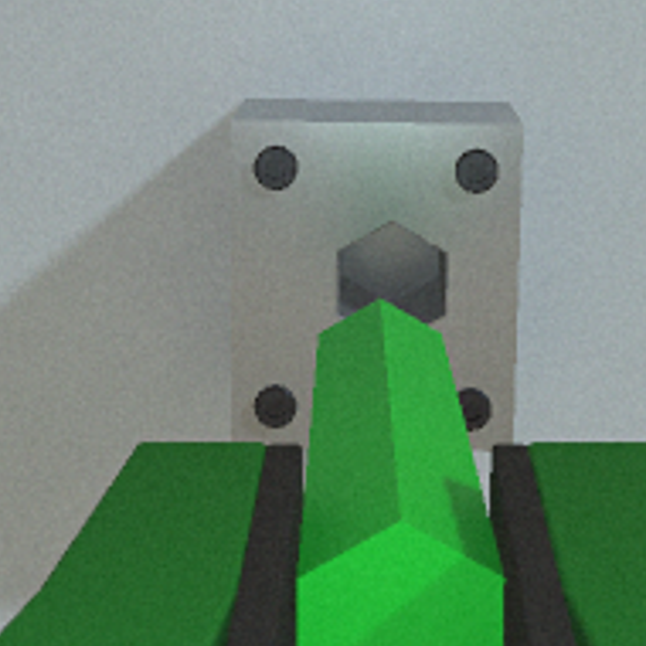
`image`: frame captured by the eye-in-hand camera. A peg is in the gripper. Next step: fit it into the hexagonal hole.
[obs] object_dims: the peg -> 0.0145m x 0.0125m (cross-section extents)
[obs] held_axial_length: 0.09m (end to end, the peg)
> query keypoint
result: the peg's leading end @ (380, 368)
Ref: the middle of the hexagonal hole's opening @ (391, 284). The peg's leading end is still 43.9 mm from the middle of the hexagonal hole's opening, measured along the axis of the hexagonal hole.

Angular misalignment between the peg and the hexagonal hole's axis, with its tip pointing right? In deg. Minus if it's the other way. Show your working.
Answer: Tip at (380, 368)
50 mm back along its center line: (388, 482)
If it were straight, that would be at (379, 502)
The difference has a component of 9.9 px right
At about 12.63 px/mm, that's 9.9 / 12.63 = 0.8 mm
Its tail end leans asin(0.8 / 50) = 1° that way, so its tip points left
Final answer: -1

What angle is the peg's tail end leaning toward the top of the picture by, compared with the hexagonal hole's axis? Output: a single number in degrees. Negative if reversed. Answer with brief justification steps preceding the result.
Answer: Tip at (380, 368)
50 mm back along its center line: (388, 482)
If it were straight, that would be at (379, 502)
The difference has a component of 19.2 px toward the top of the picture
At about 12.17 px/mm, that's 19.2 / 12.17 = 1.6 mm
Its tail end leans asin(1.6 / 50) = 2° that way, so its tip points toward the bottom of the picture
Final answer: +2
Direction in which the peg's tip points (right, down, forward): [-0.02, -0.23, 0.97]
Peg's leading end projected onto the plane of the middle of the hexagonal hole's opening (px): (380, 292)
